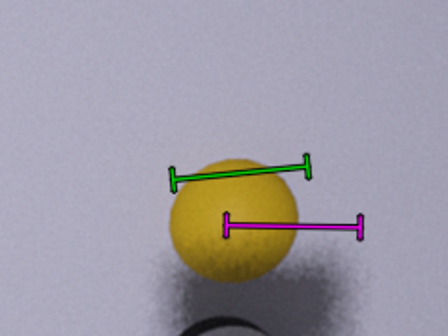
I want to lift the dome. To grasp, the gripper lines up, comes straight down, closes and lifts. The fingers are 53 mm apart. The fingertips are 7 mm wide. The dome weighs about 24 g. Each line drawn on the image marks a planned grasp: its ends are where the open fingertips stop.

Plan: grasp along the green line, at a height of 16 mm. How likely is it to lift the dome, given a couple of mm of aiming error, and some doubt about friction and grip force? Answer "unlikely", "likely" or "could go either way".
unlikely
